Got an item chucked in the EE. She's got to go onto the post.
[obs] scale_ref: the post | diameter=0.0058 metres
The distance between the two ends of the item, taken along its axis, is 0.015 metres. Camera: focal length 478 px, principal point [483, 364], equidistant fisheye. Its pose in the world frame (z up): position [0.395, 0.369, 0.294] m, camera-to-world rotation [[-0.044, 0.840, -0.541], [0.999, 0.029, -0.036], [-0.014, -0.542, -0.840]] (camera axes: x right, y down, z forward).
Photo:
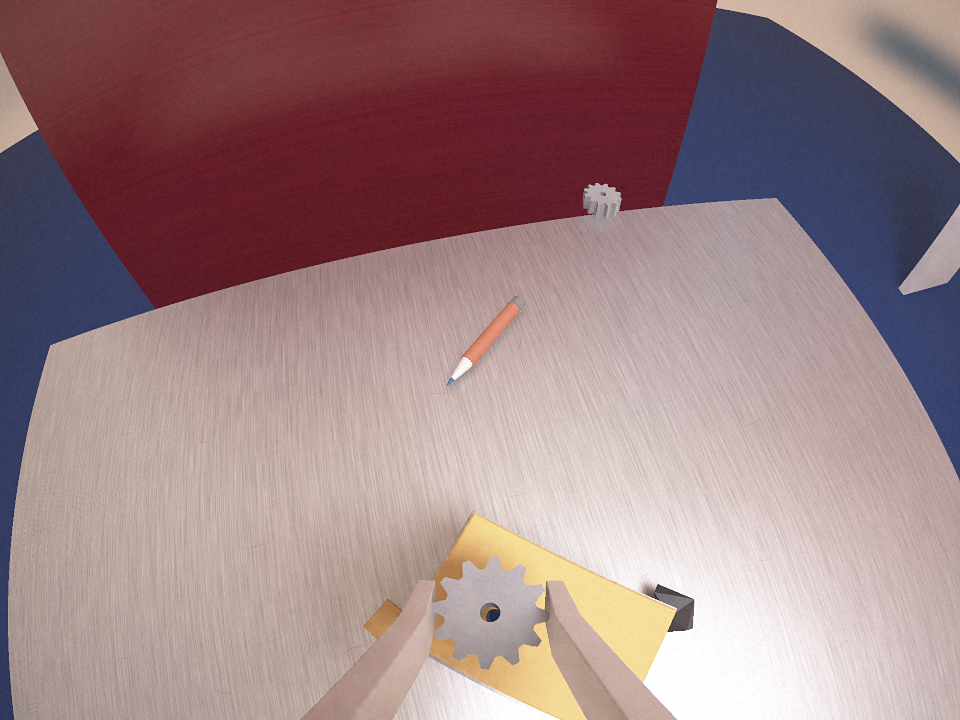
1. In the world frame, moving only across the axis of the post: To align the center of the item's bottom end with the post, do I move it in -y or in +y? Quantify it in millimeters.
+y, 1.2 mm

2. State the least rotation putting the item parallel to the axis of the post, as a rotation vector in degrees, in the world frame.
[-1, 1, 0]

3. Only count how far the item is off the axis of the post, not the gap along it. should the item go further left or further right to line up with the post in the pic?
further right

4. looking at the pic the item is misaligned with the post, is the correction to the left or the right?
to the right

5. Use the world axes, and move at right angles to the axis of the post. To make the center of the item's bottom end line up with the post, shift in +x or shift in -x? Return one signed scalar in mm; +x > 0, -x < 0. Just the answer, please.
0.0

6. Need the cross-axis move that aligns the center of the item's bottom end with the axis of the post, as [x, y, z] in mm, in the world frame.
[0.0, 1.2, 0.0]

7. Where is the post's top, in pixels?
[494, 616]

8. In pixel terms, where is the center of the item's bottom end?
[491, 615]

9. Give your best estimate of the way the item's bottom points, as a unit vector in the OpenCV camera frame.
[0.03, 0.56, 0.83]

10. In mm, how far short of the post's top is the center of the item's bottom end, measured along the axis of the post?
Can't tell exactly from nearly end-on: probably 6 to 25 mm. A side view would help.

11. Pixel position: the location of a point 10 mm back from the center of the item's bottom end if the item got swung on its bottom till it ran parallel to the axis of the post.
[491, 614]

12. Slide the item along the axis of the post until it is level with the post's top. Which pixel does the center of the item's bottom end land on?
[491, 616]

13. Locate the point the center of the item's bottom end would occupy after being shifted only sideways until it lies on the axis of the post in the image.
[494, 615]
